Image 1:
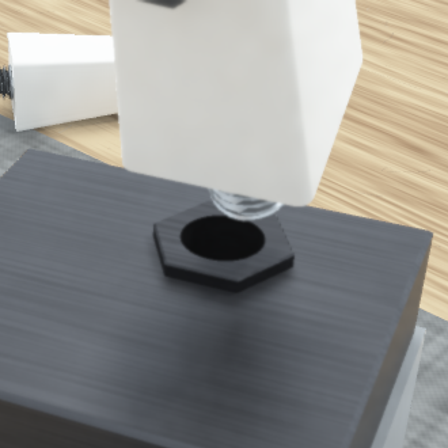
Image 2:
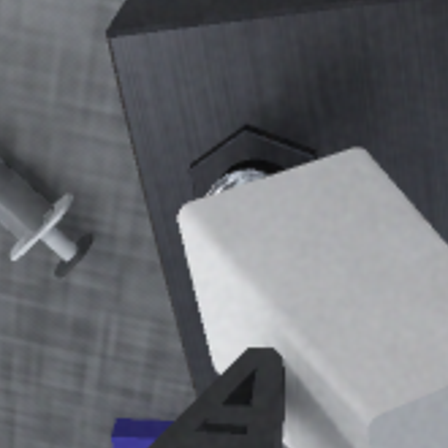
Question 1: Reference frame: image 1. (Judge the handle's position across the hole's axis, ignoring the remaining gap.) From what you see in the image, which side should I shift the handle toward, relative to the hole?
The left
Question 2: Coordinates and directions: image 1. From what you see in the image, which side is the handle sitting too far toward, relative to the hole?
The right
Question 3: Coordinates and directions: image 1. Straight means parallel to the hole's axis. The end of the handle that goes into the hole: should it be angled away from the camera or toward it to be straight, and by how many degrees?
Toward the camera, 26°
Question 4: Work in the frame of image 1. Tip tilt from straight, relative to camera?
26° away from the camera.
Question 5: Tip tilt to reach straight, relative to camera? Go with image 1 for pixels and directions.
26° toward the camera.
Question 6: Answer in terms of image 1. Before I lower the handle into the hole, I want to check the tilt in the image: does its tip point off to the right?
Yes
